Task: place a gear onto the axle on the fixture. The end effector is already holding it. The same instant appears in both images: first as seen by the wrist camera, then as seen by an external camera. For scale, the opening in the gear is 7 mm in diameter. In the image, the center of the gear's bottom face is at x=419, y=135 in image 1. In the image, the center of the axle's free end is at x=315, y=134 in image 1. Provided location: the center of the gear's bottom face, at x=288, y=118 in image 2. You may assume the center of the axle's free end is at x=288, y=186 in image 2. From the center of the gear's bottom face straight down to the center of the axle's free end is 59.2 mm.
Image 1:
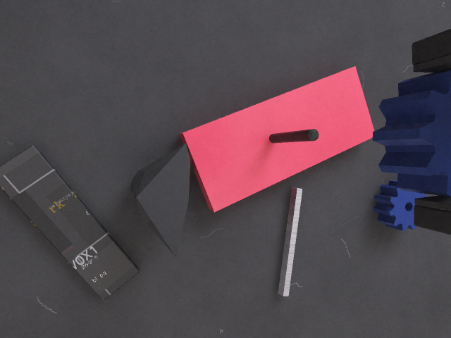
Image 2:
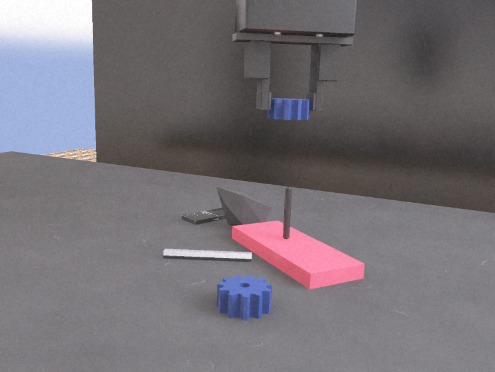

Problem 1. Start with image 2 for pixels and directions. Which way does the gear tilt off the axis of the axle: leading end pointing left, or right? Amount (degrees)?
0 deg
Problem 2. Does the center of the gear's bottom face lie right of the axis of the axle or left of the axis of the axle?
left
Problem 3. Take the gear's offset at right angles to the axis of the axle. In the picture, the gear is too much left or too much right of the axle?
Too much left
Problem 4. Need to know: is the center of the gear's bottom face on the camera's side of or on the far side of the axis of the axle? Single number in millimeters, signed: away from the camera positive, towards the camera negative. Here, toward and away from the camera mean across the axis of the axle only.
0
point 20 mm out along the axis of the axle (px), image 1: x=341, y=132
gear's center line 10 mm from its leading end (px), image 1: x=449, y=134
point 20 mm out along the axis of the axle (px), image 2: x=289, y=164
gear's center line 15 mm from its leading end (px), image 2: x=289, y=100
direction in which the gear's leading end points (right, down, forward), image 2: [-0.03, 0.98, 0.20]
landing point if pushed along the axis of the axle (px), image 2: x=284, y=186
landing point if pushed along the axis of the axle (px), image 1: x=313, y=141
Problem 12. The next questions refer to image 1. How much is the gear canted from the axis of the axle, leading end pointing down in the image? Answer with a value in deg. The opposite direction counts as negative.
0
